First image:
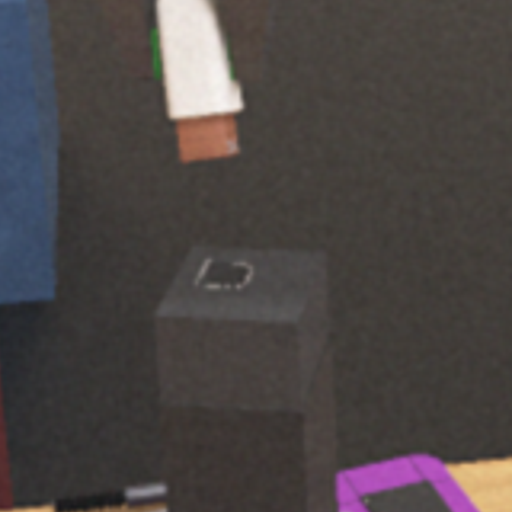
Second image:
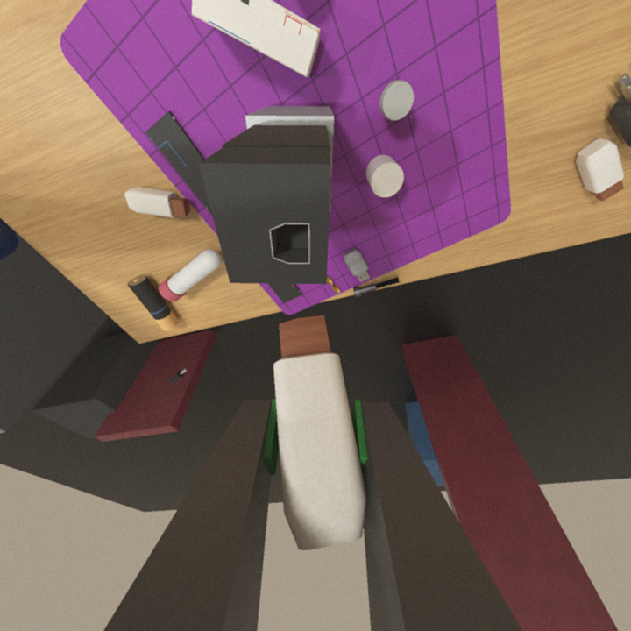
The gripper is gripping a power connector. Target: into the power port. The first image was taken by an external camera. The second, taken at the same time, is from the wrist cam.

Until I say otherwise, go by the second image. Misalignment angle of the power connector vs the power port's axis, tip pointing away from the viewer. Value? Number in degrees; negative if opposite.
-19

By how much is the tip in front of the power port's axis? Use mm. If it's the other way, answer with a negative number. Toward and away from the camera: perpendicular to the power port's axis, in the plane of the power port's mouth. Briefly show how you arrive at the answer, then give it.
The second image: tip at [301, 328], power port at [290, 244]
The first image: tip at [211, 157], power port at [225, 275]
Let g be the gap along the axis, d the offset away from the second image's camera, and s the offset to the right in the second image
s ≈ 6.8 mm
In the second image it looks 23.2 mm out along the axis: 0.46 g + 0.89 d - 0.07 s = 23.2
In the first image it looks 32.2 mm out along the axis: 0.9 g + 0.41 d + 0.17 s = 32.2
Solving: g = 29.3 mm, d = 11.5 mm
So: -11.5

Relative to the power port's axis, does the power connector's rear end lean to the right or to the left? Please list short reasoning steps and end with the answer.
Tip at [301, 328]
30 mm back along its center line: [316, 438]
If it were straight, that would be at [294, 427]
The difference has a component of 25.9 px to the right
At about 4.34 px/mm, that's 25.9 / 4.34 = 6.0 mm
Its rear end leans asin(6.0 / 30) = 12° that way, so its tip points to the left
So: right
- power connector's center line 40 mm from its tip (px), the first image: [193, 11]
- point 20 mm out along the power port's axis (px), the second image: [284, 275]
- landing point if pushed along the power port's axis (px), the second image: [305, 274]
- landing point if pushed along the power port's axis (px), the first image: [217, 254]

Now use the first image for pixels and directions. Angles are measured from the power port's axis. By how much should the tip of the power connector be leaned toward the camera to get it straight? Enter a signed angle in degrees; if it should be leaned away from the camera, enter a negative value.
-22°

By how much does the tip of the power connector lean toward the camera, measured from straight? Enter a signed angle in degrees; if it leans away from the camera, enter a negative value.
22°
